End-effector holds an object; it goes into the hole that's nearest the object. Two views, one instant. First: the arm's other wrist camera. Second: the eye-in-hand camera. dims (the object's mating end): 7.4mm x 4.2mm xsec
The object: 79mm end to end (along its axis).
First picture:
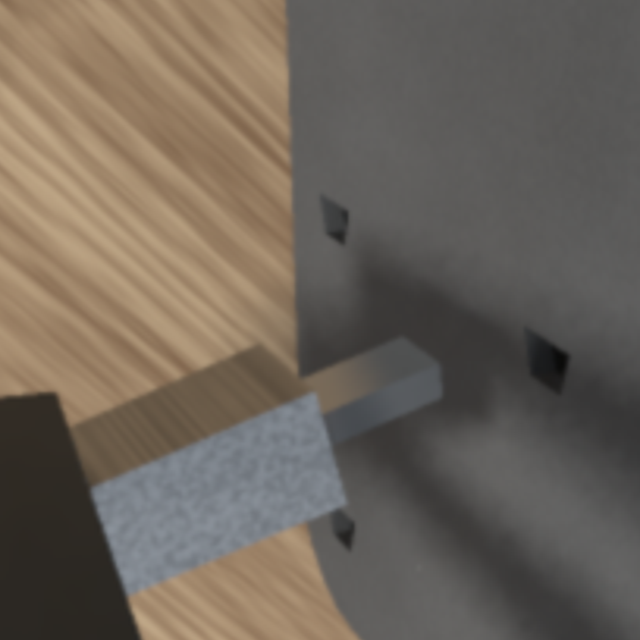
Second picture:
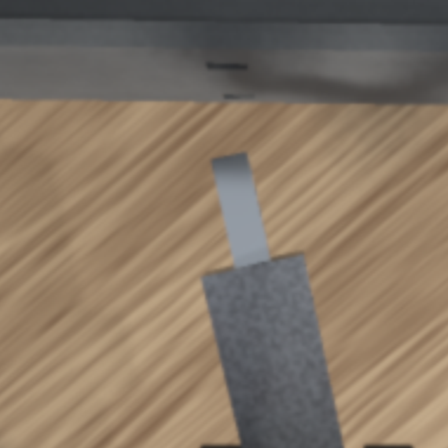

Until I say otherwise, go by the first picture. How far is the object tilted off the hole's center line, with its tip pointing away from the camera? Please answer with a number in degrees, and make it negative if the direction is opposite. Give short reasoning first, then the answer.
If it were straight, the object would be seen about 65° from end-on
It's seen about 71° from end-on
Its back end leans 71 - 65 = 6° away from the camera, so its tip points towards the camera
Answer: -6

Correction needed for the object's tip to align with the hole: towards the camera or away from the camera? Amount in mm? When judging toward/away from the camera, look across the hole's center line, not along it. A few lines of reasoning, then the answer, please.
The first picture: tip at (426, 368), hole at (545, 362)
The second picture: tip at (229, 155), hole at (227, 66)
Let g be the gap along the axis, d the offset away from the first picture's camera, and s the offset downward in the first picture
s ≈ -1.6 mm
In the first picture it looks 10.6 mm out along the axis: 0.88 g + 0.48 d = 10.6
In the second picture it looks 0.4 mm across the axis (right is positive): 0.48 d + 0.87 s = 0.4
Solving: g = 10.0 mm, d = 3.7 mm
Answer: towards, 3.7 mm

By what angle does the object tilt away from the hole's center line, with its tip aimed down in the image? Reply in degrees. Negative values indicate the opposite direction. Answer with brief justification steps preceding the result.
Tip at (426, 368)
30 mm back along its center line: (135, 493)
If it were straight, that would be at (122, 428)
The difference has a component of 67.1 px down in the image
At about 11.09 px/mm, that's 67.1 / 11.09 = 6.1 mm
Its back end leans asin(6.1 / 30) = 12° that way, so its tip points up in the image
Answer: -12
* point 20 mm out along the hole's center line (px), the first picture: (346, 402)
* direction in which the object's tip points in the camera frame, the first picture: [0.92, -0.38, 0.13]
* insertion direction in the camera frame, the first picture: [0.96, -0.17, 0.21]
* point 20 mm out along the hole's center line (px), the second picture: (225, 242)
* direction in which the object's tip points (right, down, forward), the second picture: [-0.21, -0.97, -0.09]
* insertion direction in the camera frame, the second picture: [0.01, -1.00, -0.08]
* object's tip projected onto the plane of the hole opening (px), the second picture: (230, 70)
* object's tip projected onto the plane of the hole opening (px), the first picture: (522, 349)

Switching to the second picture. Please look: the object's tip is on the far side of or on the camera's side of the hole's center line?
far side

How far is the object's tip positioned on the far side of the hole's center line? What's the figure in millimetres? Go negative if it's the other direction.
+4.1
